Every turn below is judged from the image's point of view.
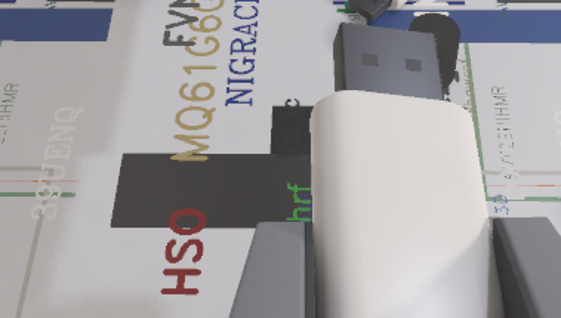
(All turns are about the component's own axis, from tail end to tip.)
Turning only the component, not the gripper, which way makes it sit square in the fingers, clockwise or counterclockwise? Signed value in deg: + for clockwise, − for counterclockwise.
-12.5
